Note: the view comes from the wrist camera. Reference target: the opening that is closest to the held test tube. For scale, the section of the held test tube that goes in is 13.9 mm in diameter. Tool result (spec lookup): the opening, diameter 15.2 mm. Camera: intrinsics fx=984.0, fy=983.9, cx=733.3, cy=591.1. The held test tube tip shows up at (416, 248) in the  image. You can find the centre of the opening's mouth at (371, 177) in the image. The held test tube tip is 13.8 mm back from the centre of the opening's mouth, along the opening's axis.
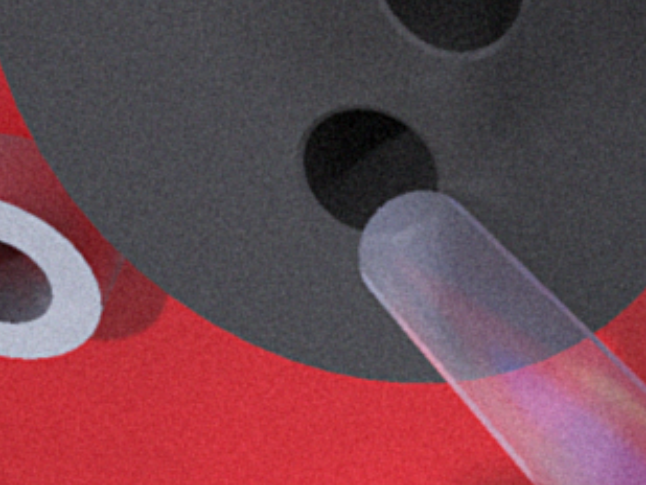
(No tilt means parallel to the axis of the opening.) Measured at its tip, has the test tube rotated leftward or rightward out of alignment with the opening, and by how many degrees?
Leftward, 25°
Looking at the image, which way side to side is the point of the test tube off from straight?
Left
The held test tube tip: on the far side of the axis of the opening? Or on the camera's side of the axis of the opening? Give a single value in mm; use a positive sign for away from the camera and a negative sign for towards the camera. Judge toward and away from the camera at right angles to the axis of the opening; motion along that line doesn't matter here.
+1
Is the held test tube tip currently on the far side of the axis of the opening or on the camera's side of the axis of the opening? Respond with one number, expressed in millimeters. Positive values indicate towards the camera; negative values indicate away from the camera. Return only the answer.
-1
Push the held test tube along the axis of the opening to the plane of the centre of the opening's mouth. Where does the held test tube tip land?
(418, 191)
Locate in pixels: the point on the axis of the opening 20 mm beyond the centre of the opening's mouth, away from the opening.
(362, 263)
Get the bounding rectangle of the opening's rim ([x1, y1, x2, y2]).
[303, 112, 438, 237]
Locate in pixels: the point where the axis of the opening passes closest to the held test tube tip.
(365, 234)
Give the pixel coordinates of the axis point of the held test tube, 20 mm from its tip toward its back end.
(500, 338)
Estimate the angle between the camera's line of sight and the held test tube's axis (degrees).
35
